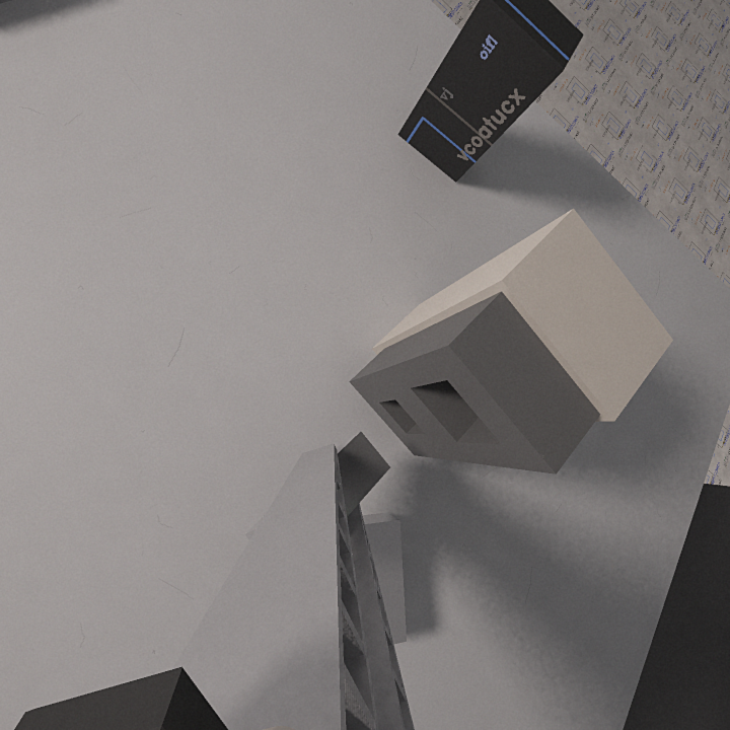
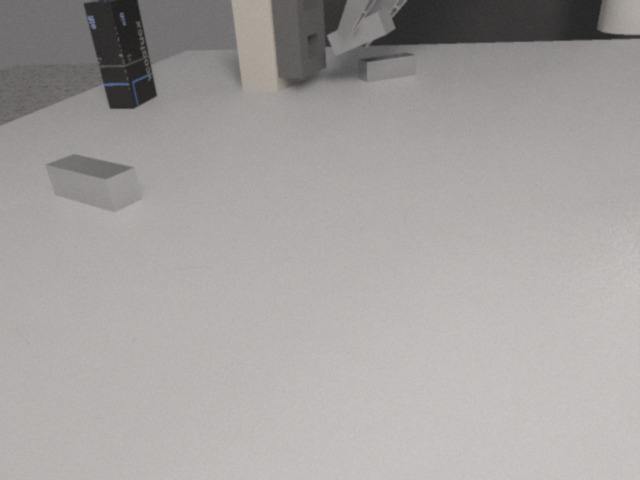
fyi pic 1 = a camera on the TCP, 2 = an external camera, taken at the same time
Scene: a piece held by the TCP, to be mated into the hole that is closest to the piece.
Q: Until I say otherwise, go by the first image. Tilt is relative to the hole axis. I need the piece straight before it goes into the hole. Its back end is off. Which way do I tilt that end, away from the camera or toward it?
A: Away from the camera.

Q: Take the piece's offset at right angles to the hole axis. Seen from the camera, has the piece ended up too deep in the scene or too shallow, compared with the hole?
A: Too shallow

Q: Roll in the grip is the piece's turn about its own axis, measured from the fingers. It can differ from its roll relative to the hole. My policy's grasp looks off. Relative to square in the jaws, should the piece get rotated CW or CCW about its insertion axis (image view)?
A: CW

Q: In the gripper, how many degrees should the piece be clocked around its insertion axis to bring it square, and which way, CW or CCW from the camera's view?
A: 28° CW

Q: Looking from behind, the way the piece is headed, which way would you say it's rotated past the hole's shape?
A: Counterclockwise.

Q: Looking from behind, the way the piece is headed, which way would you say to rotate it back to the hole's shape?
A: Clockwise.

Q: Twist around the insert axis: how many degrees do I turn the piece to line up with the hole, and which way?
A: 6°, clockwise
